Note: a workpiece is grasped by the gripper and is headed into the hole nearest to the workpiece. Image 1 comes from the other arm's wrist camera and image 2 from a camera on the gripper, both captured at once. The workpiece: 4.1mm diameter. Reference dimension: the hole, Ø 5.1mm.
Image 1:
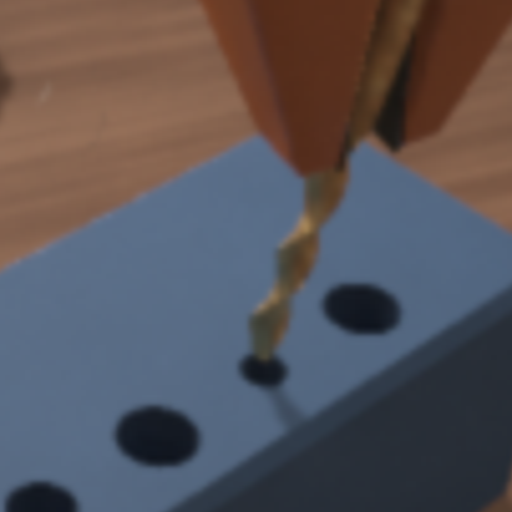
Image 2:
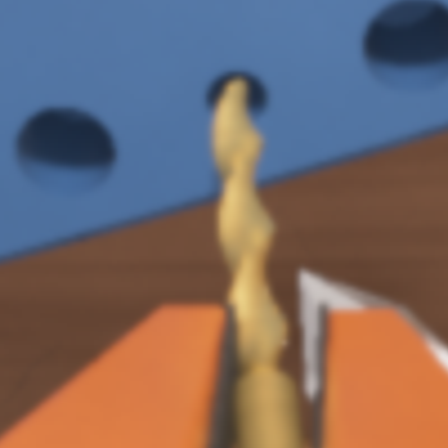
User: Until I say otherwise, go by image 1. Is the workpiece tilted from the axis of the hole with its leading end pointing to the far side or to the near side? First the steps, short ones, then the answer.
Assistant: If it were straight, the workpiece would be seen about 49° from end-on
It's seen about 43° from end-on
Its rear end leans 49 - 43 = 6° to the near side, so its leading end points to the far side
=> far side
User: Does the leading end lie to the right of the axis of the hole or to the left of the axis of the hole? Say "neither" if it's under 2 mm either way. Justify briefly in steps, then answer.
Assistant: Leading end at (259, 346), hole at (264, 369)
Gap along the axis ≈ 2.4 mm
Pushed straight in, it lands at (256, 362)
Its miss has a component of 8.6 px left
Scale that way ≈ 9.66 px/mm
Offset = 8.6 / 9.66 = 0.9 mm
=> neither
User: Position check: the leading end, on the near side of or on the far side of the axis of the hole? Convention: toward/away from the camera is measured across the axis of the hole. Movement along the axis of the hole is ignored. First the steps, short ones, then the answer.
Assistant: Image 1: leading end at (259, 346), hole at (264, 369)
Image 2: leading end at (233, 99), hole at (236, 100)
Let g be the gap along the axis, d the offset away from image 1's camera, and s the offset to the right in image 1
s ≈ -0.9 mm
In image 1 it looks 2.3 mm out along the axis: 0.75 g + 0.67 d = 2.3
In image 2 it looks -0.1 mm out along the axis: 0.43 g - 0.75 d + 0.5 s = -0.1
Solving: g = 2.3 mm, d = 0.9 mm
=> far side
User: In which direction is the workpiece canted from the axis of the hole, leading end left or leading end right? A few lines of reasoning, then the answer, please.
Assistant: Leading end at (259, 346)
30 mm back along its center line: (342, 141)
If it were straight, that would be at (298, 108)
The difference has a component of 49.3 px right
At about 10.77 px/mm, that's 49.3 / 10.77 = 4.6 mm
Its rear end leans asin(4.6 / 30) = 9° that way, so its leading end points left
=> left
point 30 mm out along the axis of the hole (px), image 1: (303, 135)
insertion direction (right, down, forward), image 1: [-0.07, 0.77, 0.63]
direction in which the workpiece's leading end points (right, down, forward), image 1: [-0.20, 0.66, 0.72]
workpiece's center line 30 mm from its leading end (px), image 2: (261, 365)
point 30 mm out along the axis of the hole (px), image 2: (236, 298)
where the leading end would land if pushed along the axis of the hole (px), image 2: (233, 87)
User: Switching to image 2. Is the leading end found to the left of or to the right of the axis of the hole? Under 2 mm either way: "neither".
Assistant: neither
